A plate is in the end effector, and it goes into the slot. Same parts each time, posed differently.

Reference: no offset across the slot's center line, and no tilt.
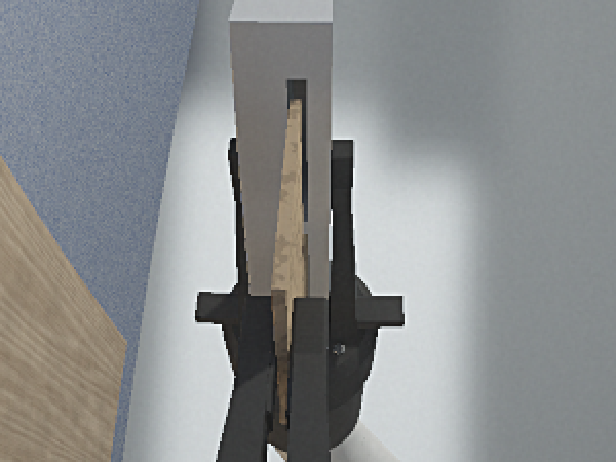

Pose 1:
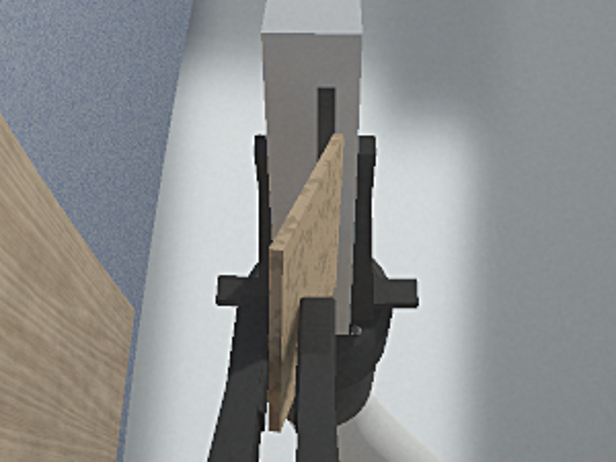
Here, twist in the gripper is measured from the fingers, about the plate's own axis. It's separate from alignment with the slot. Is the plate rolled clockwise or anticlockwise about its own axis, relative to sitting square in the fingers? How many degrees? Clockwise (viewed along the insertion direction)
Clockwise, 2°

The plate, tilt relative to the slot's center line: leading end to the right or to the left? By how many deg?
Right, 11°

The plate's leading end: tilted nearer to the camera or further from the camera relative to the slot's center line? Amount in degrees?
Further, 18°

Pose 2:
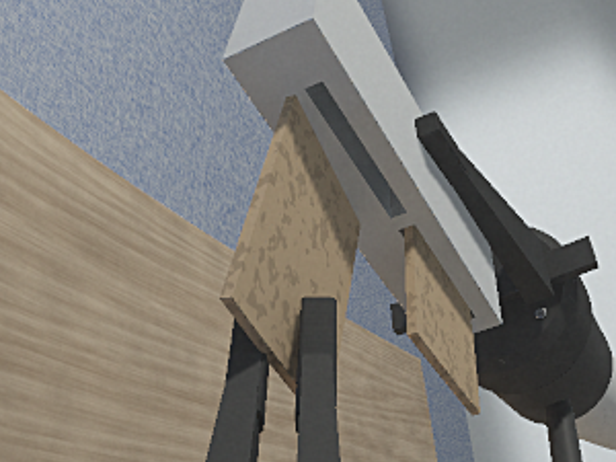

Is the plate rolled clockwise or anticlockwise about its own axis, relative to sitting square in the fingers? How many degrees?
Anticlockwise, 22°

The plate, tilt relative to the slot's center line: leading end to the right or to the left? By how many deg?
Right, 5°

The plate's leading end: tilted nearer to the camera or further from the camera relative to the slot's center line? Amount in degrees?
Nearer, 3°

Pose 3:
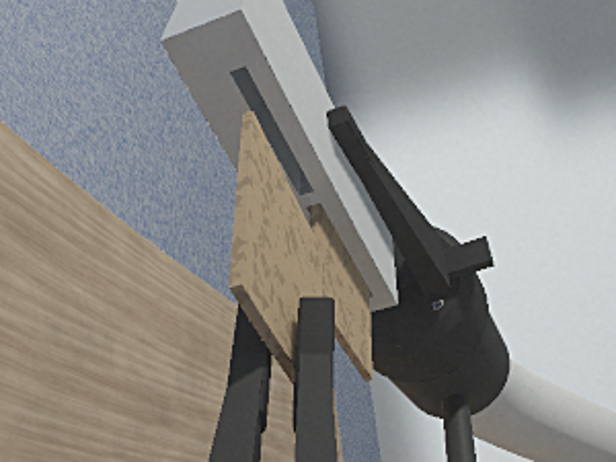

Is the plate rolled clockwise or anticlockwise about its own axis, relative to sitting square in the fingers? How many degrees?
Anticlockwise, 20°

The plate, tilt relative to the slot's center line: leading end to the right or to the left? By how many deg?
Left, 3°

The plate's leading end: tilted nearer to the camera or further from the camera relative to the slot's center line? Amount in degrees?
Further, 4°

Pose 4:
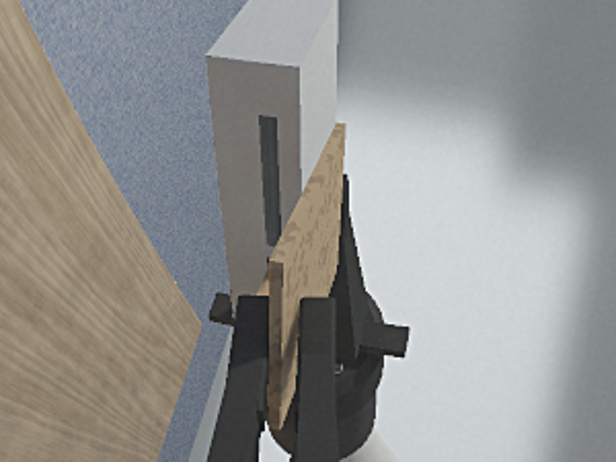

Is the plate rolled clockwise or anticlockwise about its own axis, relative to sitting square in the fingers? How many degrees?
Clockwise, 2°

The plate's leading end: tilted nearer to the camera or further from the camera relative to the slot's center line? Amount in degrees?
Further, 10°

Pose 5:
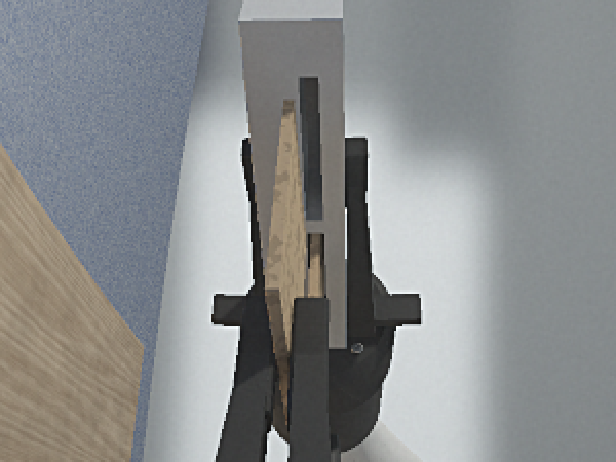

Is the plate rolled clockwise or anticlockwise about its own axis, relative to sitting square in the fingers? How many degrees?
Anticlockwise, 3°

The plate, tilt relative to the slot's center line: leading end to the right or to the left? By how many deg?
0°

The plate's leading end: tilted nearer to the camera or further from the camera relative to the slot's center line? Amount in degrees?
0°

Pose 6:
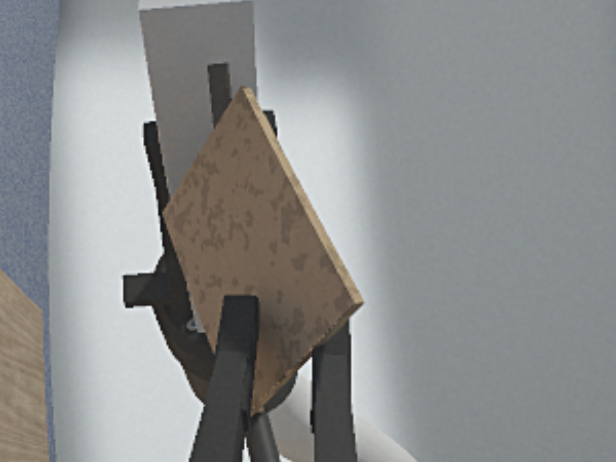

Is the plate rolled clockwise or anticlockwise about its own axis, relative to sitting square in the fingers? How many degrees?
Clockwise, 34°

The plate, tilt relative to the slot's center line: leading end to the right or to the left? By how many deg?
Left, 13°

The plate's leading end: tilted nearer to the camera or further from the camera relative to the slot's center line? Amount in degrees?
Nearer, 6°

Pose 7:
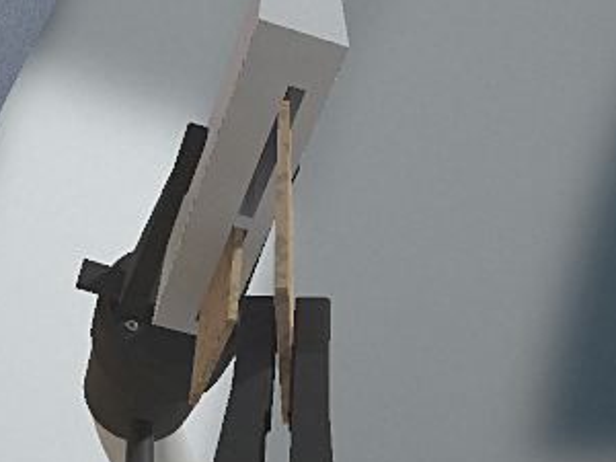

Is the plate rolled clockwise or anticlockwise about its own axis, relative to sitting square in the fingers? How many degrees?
0°

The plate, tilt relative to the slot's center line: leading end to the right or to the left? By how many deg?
0°

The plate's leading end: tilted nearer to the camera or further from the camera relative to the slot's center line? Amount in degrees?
Nearer, 1°
